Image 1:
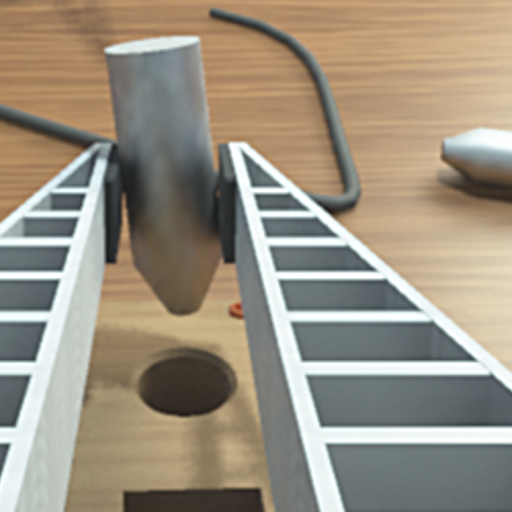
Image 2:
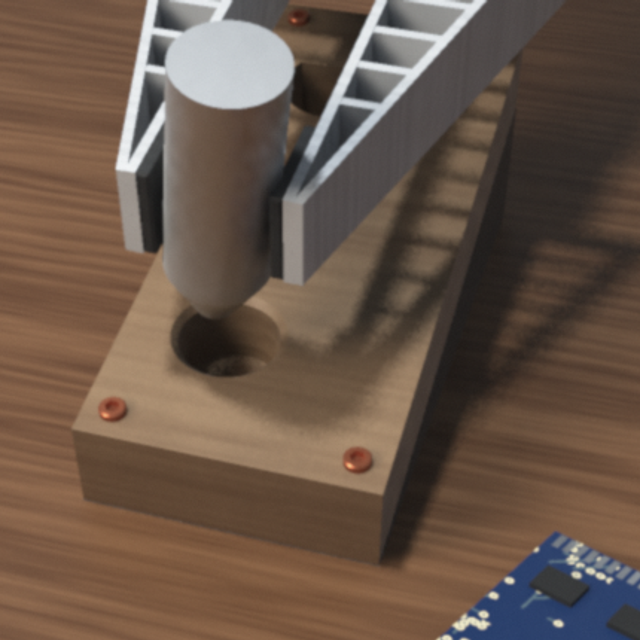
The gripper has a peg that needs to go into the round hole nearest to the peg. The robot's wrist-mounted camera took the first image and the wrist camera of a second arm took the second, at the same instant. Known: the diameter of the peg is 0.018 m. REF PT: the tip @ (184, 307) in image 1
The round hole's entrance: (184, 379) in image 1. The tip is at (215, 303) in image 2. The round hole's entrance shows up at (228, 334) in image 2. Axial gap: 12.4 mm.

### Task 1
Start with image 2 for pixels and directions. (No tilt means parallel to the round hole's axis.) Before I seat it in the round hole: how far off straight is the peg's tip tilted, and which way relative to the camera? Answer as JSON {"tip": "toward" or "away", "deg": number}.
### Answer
{"tip": "away", "deg": 7}

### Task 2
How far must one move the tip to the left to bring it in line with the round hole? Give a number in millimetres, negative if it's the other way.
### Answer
-2.0

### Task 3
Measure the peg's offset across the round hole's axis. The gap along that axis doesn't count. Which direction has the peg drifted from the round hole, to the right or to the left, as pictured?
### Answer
It has drifted to the left.

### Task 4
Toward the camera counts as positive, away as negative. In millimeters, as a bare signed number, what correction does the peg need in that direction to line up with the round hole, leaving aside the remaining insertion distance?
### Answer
-4.7

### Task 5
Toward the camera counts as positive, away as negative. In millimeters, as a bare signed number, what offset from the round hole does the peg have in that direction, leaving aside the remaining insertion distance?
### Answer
4.7

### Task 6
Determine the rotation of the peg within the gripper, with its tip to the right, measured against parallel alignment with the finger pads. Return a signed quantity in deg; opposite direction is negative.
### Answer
-7
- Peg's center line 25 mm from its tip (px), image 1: (169, 185)
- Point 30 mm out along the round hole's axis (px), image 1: (184, 236)
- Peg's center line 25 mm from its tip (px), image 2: (221, 200)
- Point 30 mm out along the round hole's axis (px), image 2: (221, 203)
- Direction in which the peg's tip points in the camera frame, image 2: [-0.02, 0.57, 0.82]
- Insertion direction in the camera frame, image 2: [0.06, 0.66, 0.75]
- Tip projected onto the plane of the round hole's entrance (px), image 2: (218, 354)
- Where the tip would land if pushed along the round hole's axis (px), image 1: (184, 363)
